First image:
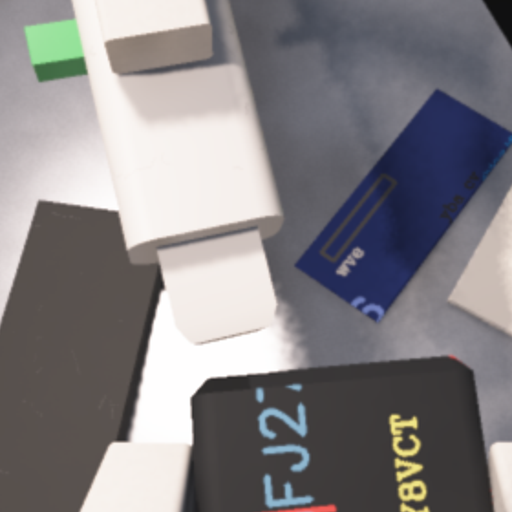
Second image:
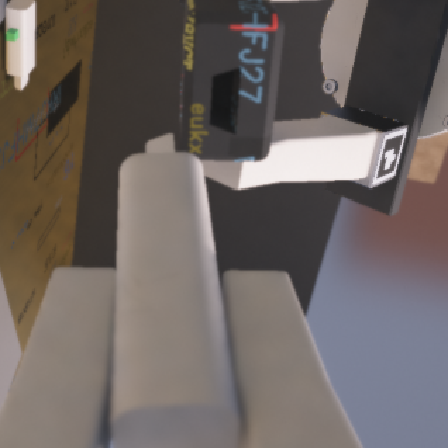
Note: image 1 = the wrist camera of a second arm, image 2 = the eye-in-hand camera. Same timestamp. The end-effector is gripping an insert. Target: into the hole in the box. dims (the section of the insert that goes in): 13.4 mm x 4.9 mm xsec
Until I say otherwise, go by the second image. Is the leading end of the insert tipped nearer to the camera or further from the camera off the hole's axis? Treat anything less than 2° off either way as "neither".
nearer
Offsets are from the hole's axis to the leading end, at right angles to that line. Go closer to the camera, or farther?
Closer.
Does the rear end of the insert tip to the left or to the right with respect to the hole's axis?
right
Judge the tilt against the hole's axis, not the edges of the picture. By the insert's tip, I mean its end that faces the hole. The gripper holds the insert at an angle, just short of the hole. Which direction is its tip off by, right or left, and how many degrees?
Left, 3 degrees
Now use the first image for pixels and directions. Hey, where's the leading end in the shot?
(229,337)
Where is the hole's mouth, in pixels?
(310,377)
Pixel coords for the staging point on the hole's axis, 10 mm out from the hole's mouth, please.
(302,293)
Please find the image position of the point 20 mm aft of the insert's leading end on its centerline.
(195,192)
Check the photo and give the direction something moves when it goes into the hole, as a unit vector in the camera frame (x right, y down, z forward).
[0.10, 0.97, -0.24]
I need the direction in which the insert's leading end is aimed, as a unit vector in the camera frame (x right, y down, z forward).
[0.25, 0.96, -0.16]
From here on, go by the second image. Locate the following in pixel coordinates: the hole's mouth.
(224,101)
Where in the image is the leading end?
(159,157)
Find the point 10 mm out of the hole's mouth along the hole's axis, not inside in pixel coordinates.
(228,121)
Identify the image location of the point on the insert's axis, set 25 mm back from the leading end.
(164,251)
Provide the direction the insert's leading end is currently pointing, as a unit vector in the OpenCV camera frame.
[-0.03, -0.56, 0.83]
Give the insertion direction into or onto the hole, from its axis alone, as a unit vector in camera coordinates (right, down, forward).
[0.02, -0.42, 0.91]
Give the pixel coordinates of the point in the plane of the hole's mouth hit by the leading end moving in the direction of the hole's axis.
(160,140)
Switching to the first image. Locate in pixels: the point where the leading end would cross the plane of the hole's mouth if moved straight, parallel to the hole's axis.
(234,395)
